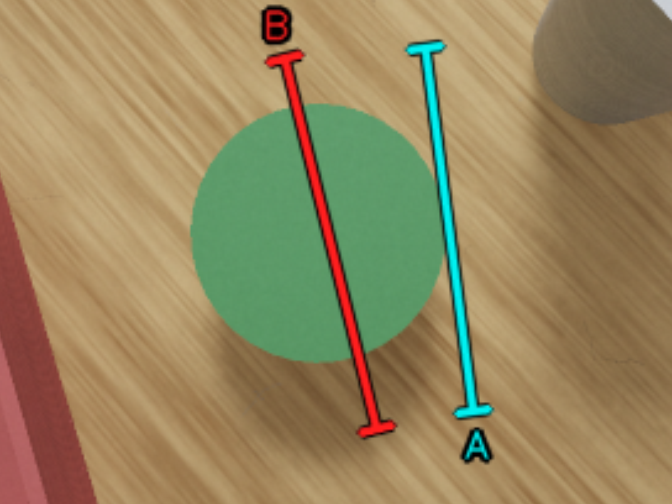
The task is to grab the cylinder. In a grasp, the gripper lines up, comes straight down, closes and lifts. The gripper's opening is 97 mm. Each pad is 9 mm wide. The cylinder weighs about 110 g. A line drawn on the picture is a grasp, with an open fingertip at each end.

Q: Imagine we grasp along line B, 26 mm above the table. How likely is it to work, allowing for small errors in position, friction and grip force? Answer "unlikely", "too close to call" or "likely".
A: likely
